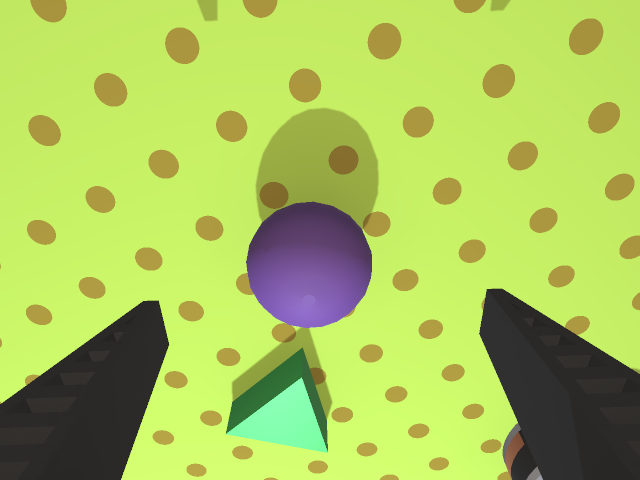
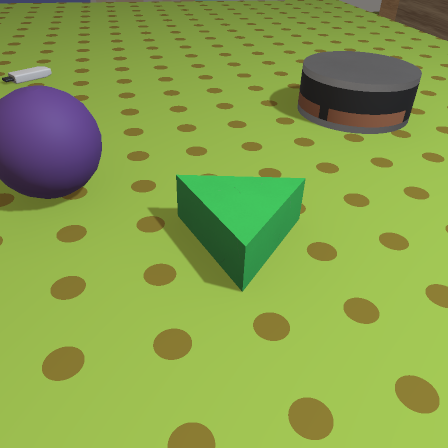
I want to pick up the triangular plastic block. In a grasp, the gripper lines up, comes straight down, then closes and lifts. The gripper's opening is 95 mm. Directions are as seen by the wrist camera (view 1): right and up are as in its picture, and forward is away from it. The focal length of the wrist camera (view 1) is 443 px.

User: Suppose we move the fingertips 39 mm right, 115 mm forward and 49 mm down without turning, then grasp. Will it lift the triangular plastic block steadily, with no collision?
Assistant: No

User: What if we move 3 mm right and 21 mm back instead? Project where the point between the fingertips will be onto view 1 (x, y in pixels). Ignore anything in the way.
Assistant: (335, 332)

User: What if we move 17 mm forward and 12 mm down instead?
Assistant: (323, 344)

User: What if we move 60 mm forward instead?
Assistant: (321, 293)

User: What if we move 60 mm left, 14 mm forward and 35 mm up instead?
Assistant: (140, 205)

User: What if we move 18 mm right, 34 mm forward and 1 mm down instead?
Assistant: (371, 304)

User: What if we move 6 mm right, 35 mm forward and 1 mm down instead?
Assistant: (337, 303)

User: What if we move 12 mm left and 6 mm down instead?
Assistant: (283, 336)

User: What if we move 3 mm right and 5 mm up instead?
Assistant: (333, 300)
